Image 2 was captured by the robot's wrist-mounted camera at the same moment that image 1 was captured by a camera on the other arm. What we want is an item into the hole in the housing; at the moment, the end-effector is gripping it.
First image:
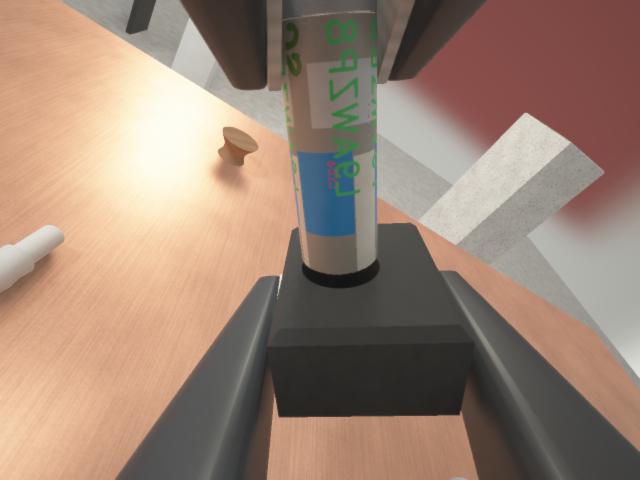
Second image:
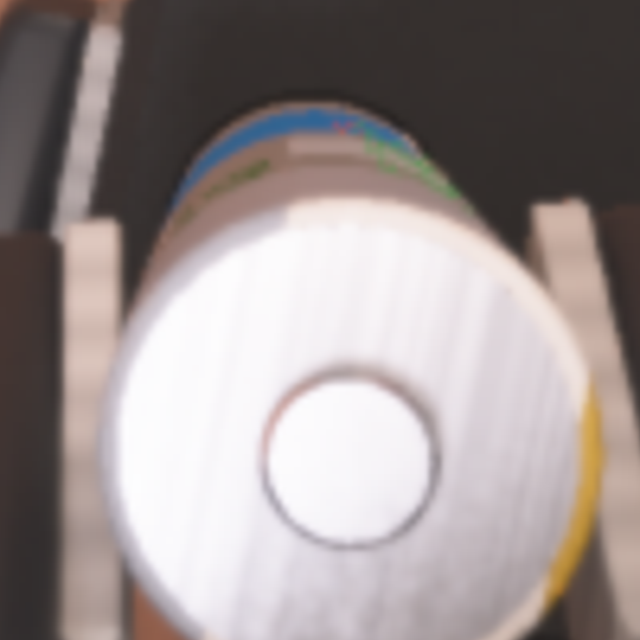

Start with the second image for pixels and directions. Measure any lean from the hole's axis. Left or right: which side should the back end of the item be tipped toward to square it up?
Right
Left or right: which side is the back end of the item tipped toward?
Left
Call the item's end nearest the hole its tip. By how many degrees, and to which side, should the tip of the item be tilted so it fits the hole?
1.6° to the left
